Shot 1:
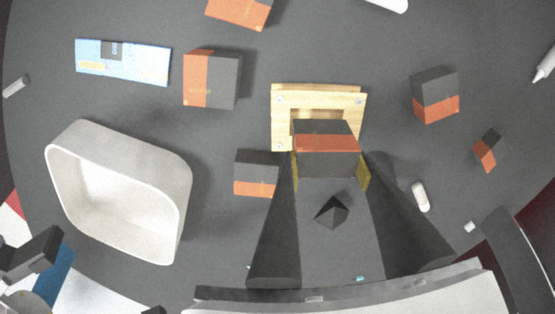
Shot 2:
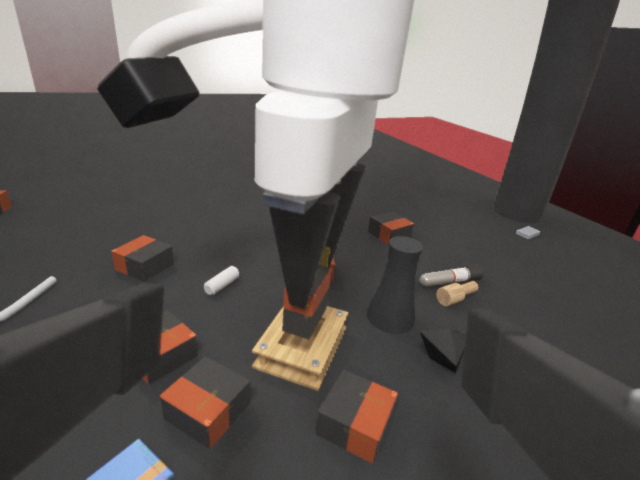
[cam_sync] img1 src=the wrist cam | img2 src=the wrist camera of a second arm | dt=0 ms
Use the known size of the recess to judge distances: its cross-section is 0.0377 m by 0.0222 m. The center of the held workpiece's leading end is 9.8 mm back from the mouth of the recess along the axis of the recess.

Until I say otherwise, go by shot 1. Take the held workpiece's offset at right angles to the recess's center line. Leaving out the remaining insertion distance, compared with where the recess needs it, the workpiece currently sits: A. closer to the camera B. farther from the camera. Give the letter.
B
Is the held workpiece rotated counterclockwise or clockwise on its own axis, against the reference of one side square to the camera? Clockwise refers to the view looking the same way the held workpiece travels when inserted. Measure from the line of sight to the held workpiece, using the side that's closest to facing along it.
Clockwise
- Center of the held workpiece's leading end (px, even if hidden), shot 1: (318, 131)
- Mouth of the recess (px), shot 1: (316, 122)
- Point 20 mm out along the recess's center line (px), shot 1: (320, 137)
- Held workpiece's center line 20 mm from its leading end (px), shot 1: (323, 148)
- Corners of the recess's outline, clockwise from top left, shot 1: (289, 107), (344, 109), (339, 136), (289, 136)
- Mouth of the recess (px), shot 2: (302, 330)
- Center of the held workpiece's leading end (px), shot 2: (305, 320)
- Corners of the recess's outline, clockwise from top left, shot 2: (298, 310), (325, 318), (307, 352), (277, 343)
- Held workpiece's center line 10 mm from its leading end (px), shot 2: (306, 308)
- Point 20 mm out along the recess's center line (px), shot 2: (304, 308)
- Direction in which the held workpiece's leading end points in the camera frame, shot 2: [-0.09, 0.87, 0.48]
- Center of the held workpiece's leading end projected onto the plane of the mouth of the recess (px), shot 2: (304, 330)
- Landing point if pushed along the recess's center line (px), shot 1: (316, 124)
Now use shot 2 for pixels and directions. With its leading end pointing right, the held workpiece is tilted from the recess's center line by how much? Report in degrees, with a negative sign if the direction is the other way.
-0.6
